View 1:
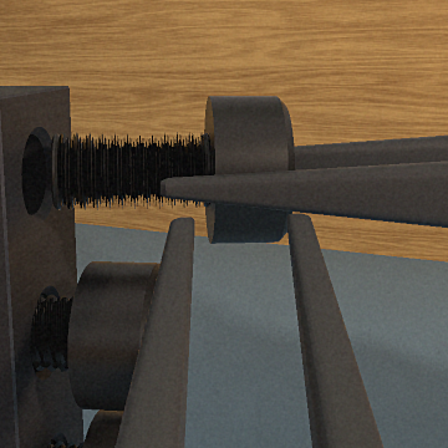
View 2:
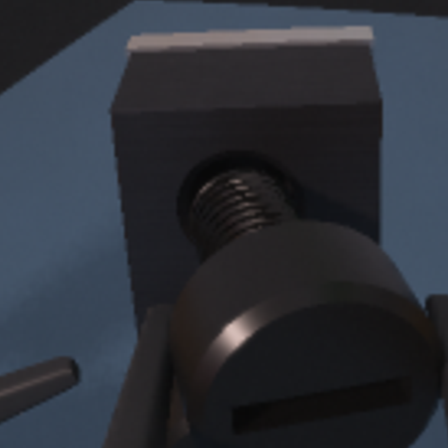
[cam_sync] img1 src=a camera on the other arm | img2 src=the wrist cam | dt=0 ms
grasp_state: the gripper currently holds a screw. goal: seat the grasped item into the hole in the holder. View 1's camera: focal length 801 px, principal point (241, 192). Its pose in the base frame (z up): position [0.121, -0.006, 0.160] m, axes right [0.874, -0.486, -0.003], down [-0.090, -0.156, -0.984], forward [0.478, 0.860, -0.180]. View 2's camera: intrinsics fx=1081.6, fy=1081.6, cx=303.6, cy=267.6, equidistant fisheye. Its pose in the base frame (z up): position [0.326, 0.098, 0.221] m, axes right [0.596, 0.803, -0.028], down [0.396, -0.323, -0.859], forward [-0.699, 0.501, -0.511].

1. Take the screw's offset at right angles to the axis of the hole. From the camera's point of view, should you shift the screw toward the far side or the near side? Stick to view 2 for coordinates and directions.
The far side
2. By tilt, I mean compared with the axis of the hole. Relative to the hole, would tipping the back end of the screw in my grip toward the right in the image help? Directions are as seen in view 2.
No
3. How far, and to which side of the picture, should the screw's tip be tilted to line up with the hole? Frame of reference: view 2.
13° to the right
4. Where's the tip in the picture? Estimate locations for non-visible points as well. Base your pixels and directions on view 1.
(54, 171)
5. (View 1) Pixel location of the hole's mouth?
(39, 174)
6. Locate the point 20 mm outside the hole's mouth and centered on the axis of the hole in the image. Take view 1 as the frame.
(117, 176)
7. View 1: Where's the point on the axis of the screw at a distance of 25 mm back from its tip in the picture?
(154, 170)
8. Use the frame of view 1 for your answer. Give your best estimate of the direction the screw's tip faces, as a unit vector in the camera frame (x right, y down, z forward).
[-0.99, 0.01, -0.12]
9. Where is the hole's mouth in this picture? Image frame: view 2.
(241, 208)
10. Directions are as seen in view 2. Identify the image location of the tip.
(240, 214)
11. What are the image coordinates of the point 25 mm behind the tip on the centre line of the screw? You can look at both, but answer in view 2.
(270, 283)
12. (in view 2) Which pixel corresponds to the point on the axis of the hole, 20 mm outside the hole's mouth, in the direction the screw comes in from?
(237, 262)
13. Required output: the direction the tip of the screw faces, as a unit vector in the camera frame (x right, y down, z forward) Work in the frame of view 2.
[-0.25, -0.50, 0.83]
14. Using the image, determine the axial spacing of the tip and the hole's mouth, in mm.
3.8
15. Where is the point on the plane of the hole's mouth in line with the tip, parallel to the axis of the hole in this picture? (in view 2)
(241, 204)
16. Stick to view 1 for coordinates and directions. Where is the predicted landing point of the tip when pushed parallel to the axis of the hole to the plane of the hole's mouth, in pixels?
(39, 171)
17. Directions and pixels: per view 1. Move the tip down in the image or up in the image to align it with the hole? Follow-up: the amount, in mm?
0.9 mm down
